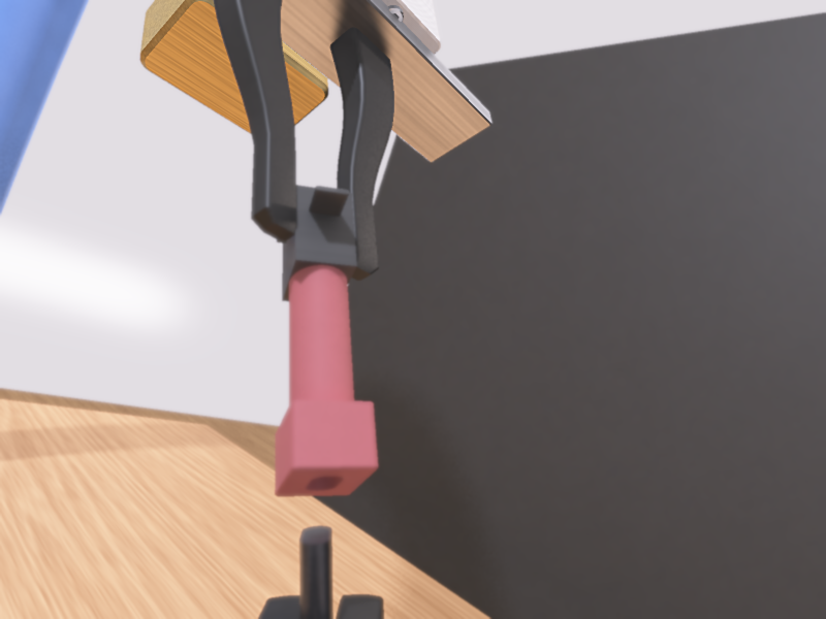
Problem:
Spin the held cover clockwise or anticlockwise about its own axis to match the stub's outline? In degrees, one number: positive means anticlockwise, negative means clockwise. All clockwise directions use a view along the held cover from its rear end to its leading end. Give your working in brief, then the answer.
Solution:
Across its leading end, its midline runs from (282,484) to (363,482)
Matched to the stub, that would run from (282,487) to (365,480)
So it's rolled about 16° anticlockwise
Answer: -16
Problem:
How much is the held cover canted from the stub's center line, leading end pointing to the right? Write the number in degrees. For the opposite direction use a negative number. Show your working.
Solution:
Leading end at (324,483)
30 mm back along its center line: (318,304)
If it were straight, that would be at (321,279)
The difference has a component of 2.4 px to the left
At about 6.33 px/mm, that's 2.4 / 6.33 = 0.4 mm
Its rear end leans asin(0.4 / 30) = 1° that way, so its leading end points to the right
Answer: +1
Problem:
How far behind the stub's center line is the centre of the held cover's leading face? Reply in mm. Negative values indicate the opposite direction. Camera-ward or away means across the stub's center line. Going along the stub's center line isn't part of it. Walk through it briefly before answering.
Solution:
Leading end at (324,483), stub at (316,534)
Gap along the axis ≈ 6.4 mm
Pushed straight on, it lands at (324,528)
Its miss has a component of 5.3 px away from the viewer
Scale that way ≈ 2.09 px/mm
Offset = 5.3 / 2.09 = 2.5 mm
Answer: +2.5
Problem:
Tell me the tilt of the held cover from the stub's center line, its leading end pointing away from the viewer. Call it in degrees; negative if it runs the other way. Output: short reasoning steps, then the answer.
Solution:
If it were straight, the held cover would be seen about 78° from end-on
It's seen about 103° from end-on
Its rear end leans 103 - 78 = 25° away from the viewer, so its leading end points toward the viewer
Answer: -25
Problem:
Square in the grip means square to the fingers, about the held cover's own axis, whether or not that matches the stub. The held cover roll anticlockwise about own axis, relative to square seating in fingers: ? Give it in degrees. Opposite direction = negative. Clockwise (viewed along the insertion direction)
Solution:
-31
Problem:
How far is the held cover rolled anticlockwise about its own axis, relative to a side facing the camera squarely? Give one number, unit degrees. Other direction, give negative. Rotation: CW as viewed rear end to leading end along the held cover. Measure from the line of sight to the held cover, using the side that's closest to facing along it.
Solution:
+13
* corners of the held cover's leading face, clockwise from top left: (292,469), (379,468), (350,495), (273,497)
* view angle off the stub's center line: 74 degrees
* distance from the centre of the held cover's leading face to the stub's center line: 2.8 mm
